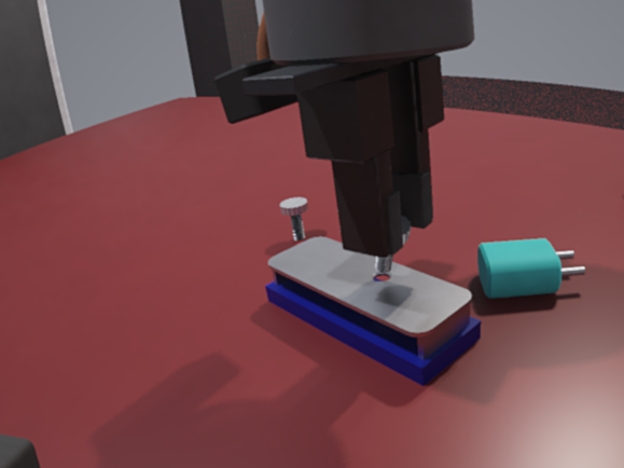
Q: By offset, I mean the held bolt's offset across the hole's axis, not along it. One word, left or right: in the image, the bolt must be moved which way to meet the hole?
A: left

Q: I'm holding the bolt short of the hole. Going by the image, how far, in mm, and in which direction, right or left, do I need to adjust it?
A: 1.0 mm, left

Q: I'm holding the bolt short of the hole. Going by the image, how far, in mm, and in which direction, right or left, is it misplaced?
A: 1.0 mm, right

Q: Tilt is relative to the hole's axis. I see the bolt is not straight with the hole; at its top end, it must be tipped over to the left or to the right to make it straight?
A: It must be tipped to the left.

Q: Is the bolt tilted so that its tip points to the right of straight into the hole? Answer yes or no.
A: no

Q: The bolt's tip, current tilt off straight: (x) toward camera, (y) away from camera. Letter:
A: y

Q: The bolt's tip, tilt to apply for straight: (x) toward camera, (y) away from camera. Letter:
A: x

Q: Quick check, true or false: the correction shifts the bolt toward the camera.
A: False
